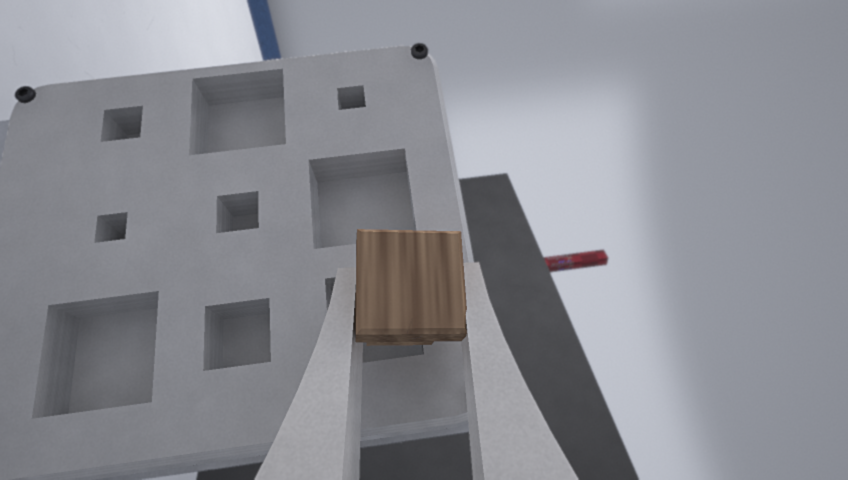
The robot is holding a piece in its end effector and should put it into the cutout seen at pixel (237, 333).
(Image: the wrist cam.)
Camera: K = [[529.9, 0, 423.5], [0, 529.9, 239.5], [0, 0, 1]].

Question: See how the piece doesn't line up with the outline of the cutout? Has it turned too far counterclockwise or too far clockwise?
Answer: clockwise

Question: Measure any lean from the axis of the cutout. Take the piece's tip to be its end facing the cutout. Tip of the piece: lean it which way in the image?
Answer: Right

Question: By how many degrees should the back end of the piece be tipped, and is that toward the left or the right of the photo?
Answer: 9°, toward the left.

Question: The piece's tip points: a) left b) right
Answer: a

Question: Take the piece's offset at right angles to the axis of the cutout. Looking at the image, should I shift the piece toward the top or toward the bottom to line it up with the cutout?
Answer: Shift it toward the bottom of the image.

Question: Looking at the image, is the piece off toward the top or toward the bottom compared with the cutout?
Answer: It's off toward the top of the image.

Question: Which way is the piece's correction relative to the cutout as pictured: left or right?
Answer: Left

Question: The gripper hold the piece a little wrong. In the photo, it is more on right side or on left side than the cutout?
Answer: Right side

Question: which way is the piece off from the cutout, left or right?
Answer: right
